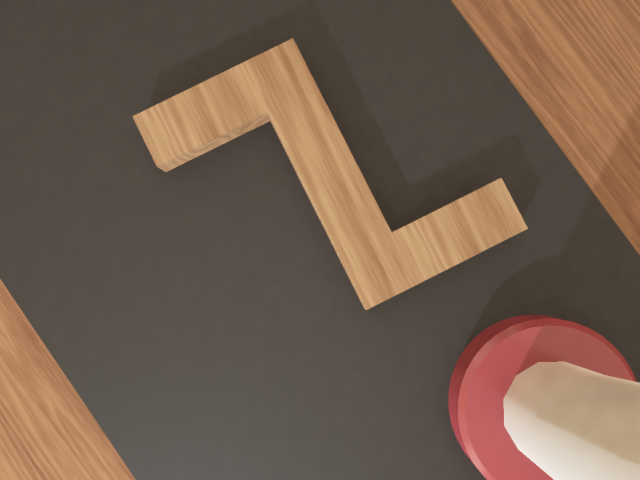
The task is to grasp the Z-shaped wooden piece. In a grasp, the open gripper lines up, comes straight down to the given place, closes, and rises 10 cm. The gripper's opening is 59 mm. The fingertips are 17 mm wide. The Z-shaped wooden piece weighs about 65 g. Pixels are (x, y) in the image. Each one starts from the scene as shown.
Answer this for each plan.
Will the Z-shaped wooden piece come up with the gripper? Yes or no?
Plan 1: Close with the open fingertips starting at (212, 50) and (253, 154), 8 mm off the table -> Yes
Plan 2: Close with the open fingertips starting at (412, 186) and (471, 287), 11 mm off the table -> Yes
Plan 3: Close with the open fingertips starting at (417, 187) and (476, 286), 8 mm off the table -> Yes
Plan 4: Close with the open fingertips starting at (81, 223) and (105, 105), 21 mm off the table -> No
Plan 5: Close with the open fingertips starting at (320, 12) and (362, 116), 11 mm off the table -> No
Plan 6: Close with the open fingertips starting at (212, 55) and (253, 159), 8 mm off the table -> Yes
